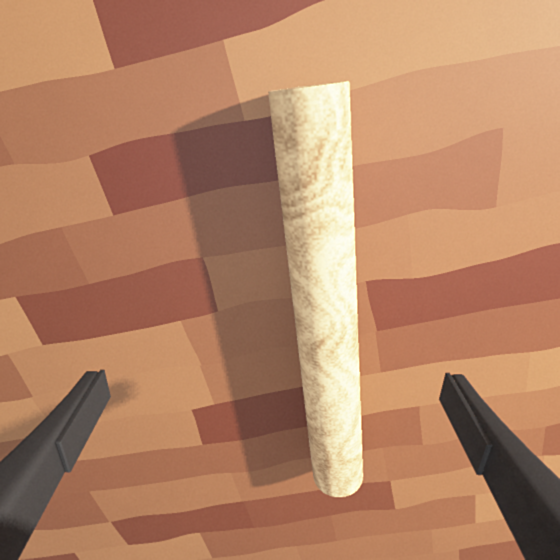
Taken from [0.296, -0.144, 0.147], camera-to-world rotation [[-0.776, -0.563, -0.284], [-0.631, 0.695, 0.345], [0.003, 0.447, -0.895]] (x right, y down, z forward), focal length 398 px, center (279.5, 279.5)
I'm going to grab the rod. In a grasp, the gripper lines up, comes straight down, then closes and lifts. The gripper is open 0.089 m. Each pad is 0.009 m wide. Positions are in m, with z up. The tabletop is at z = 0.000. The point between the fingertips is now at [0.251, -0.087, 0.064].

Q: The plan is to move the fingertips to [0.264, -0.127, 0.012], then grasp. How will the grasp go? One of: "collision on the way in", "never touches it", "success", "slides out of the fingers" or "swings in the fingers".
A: success

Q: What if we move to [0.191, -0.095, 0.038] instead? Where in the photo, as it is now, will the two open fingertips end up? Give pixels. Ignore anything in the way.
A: [296, 403] and [542, 405]

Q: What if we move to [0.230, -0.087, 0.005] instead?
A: [210, 311] and [423, 313]

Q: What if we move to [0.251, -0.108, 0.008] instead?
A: [193, 246] and [431, 249]

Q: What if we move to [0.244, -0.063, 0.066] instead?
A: [87, 450] and [395, 452]

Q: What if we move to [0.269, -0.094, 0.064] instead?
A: [58, 332] and [416, 335]
